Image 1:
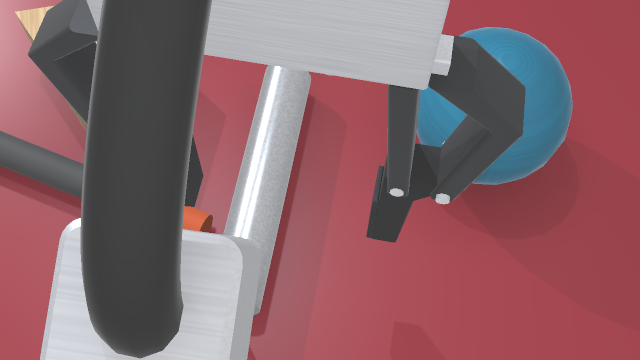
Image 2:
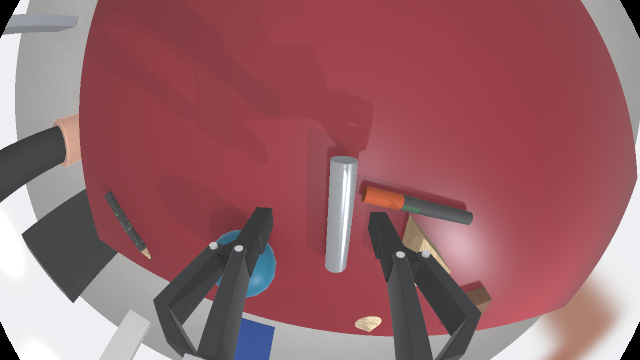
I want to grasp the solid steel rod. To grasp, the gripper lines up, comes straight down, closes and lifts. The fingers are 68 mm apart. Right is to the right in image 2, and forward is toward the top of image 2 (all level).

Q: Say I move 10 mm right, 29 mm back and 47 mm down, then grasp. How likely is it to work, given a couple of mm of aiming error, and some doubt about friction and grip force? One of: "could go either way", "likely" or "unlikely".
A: unlikely

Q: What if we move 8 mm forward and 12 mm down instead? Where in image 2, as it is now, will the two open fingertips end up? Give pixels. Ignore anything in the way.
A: (275, 199) and (367, 203)

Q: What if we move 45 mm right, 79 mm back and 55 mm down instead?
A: (331, 251) and (391, 251)
